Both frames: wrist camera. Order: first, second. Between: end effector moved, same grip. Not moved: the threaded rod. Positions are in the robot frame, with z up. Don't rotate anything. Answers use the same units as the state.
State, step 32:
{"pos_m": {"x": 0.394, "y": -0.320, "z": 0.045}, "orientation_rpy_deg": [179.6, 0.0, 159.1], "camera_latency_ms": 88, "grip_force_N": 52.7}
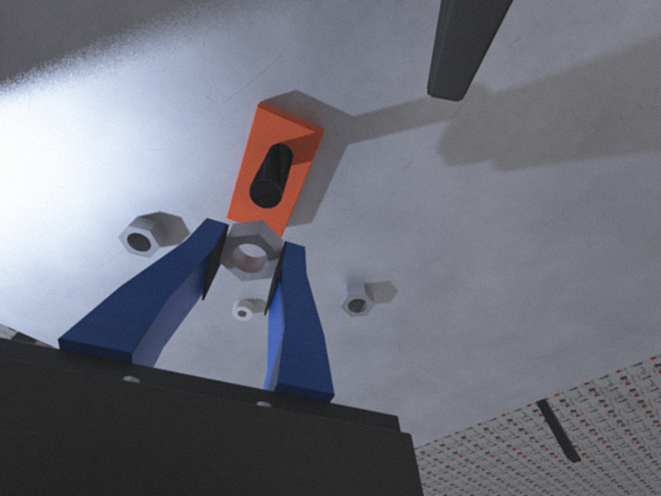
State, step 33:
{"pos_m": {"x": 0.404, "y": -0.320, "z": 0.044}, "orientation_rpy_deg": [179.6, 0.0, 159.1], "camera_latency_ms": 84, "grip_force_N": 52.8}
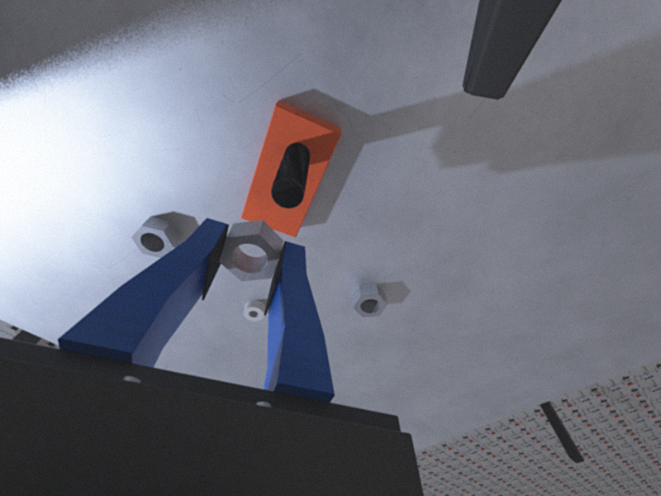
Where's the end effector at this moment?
{"x": 0.404, "y": -0.320, "z": 0.044}
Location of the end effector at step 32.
{"x": 0.394, "y": -0.320, "z": 0.045}
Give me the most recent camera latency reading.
84 ms
